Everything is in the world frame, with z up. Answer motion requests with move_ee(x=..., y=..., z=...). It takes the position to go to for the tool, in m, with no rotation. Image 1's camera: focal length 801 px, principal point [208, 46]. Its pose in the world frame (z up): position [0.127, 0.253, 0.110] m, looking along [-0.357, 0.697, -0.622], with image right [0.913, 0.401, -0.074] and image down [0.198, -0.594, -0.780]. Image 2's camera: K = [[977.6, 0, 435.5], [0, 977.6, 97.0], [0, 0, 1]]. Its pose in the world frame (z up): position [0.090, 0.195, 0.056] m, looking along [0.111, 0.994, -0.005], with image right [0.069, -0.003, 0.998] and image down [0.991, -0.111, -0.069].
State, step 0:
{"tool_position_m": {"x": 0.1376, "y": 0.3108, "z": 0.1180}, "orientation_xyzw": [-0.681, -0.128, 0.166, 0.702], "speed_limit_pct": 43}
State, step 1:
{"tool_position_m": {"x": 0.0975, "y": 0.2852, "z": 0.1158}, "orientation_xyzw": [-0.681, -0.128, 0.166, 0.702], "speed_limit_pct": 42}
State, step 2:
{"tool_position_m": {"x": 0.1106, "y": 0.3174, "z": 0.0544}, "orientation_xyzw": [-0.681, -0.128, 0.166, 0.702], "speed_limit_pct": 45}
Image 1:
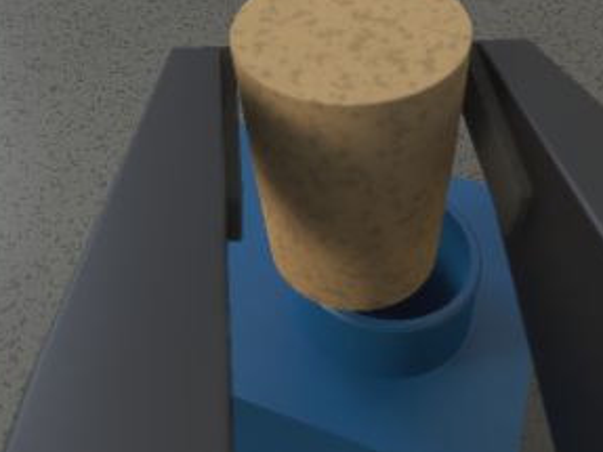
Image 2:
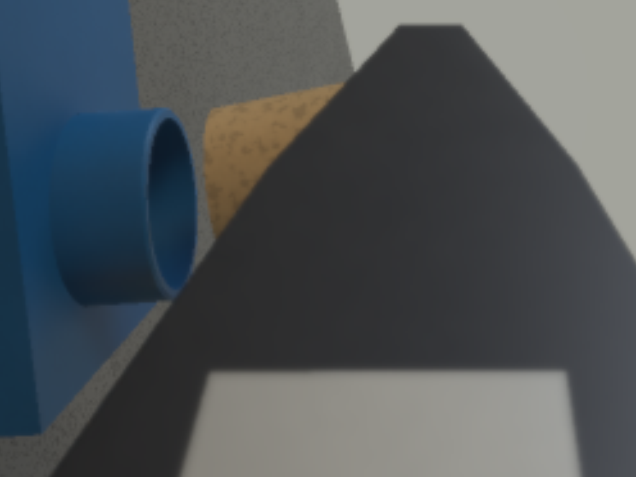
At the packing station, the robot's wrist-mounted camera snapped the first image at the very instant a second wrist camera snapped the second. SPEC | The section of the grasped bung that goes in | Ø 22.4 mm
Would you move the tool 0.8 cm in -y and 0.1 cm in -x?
move_ee(x=0.1096, y=0.3094, z=0.0544)
